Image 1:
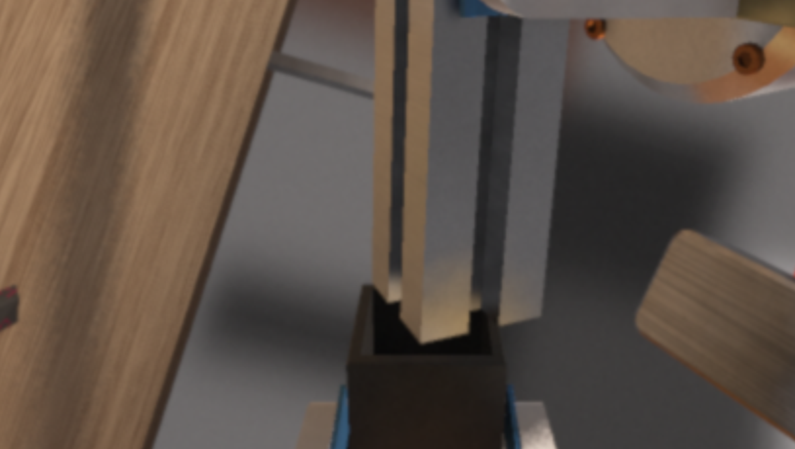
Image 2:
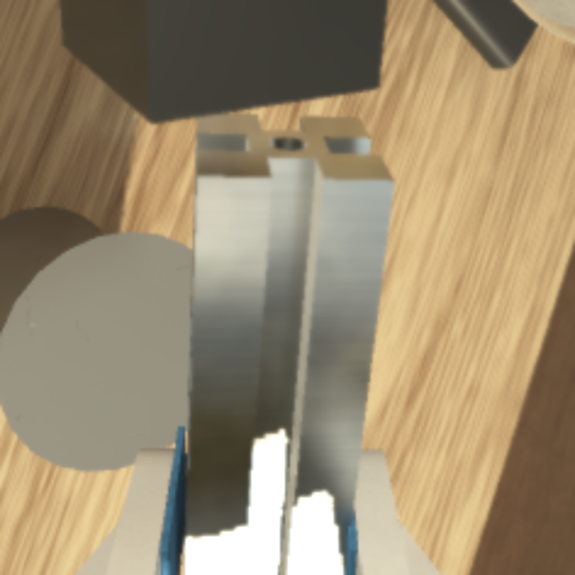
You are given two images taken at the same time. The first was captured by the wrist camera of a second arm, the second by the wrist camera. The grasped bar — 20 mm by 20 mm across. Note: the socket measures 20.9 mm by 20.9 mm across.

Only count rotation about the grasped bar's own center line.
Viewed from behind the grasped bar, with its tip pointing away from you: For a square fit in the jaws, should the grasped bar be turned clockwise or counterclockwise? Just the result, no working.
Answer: Counterclockwise
